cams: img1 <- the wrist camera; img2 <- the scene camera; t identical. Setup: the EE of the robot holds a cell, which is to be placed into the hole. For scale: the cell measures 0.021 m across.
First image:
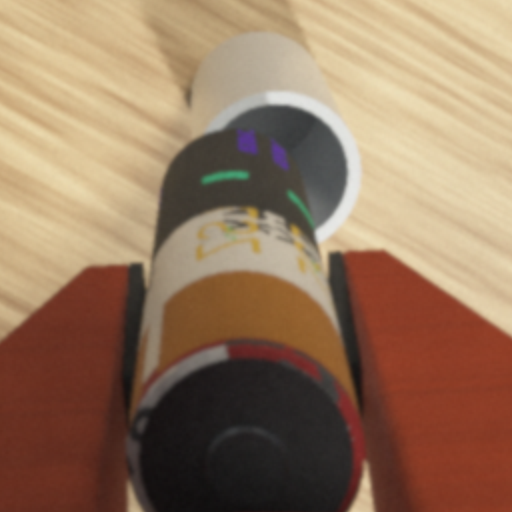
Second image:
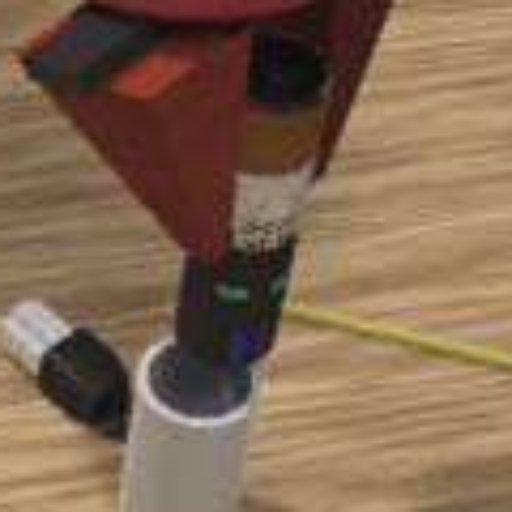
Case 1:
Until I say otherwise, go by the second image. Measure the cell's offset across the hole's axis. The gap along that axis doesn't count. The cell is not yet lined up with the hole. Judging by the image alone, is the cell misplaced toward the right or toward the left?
Toward the right

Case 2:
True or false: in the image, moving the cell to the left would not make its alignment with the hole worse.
True

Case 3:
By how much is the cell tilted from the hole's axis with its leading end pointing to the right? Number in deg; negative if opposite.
-1

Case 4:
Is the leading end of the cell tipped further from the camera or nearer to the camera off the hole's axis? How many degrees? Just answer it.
1 degree nearer

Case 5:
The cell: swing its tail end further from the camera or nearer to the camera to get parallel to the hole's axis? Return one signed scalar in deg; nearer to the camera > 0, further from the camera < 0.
1

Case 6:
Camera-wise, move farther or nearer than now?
Nearer

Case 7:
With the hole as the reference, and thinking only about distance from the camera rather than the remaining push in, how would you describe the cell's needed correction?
Closer to the camera
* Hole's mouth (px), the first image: (276, 173)
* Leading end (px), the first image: (232, 198)
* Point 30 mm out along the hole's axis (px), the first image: (293, 246)
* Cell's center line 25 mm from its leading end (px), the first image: (236, 264)
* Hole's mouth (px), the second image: (199, 378)
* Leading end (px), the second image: (224, 331)
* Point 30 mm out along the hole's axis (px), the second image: (216, 278)
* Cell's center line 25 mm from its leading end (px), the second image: (241, 244)
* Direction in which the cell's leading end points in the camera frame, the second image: [-0.02, 0.63, 0.78]
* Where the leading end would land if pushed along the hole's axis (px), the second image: (219, 359)
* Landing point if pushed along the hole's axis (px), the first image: (230, 180)

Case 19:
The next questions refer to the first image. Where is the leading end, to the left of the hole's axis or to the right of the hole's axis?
Left

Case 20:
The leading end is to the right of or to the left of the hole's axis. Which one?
Left
